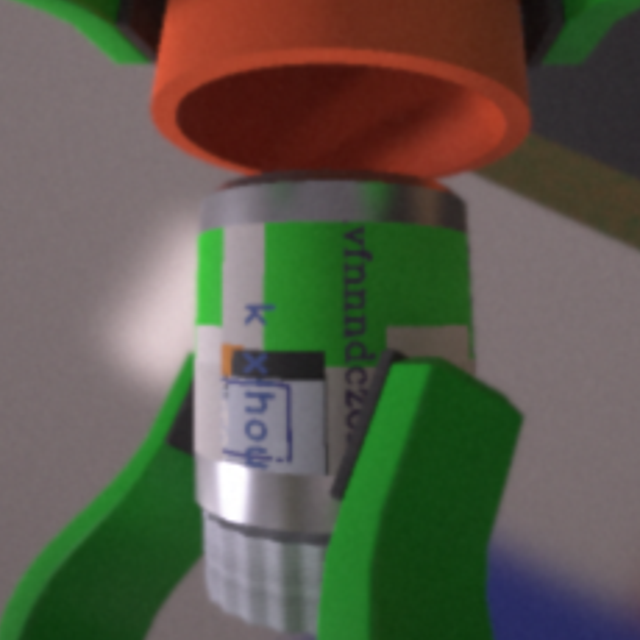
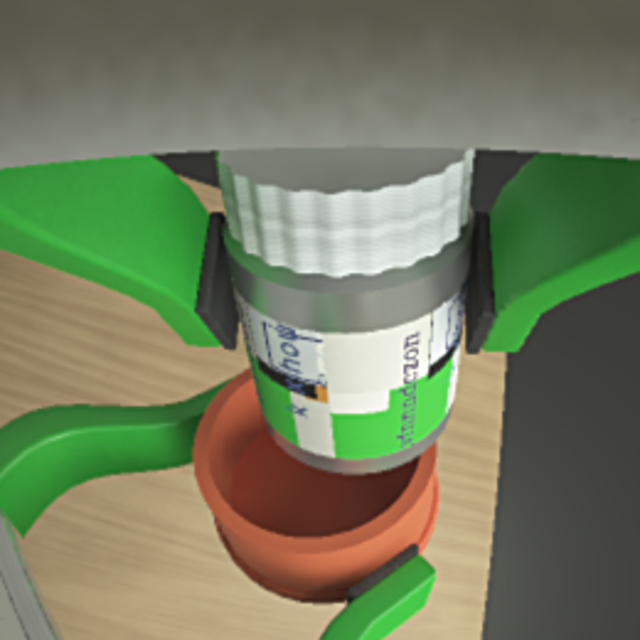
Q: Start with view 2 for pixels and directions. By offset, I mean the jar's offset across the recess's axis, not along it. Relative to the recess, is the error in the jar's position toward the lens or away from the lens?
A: Away from the lens
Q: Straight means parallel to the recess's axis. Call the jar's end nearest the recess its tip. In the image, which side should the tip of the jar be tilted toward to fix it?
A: Right
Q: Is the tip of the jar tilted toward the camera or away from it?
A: toward
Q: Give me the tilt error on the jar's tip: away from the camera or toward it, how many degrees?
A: Toward the camera, 3°
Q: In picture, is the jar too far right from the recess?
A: Yes
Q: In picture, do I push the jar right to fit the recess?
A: No
